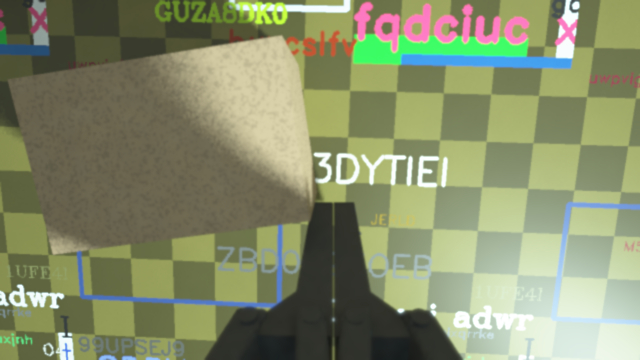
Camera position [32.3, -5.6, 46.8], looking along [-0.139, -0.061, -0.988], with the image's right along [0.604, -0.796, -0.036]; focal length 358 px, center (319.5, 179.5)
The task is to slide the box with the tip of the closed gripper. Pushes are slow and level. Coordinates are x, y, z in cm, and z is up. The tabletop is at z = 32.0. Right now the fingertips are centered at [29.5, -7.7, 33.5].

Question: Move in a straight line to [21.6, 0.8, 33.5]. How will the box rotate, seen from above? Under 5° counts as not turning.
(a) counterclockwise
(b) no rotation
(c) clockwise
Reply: b

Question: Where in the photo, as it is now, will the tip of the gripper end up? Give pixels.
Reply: [42, 243]

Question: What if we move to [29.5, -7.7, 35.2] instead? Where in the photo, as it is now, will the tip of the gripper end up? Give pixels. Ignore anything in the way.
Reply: [333, 230]

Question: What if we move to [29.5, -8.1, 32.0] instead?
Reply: [341, 215]
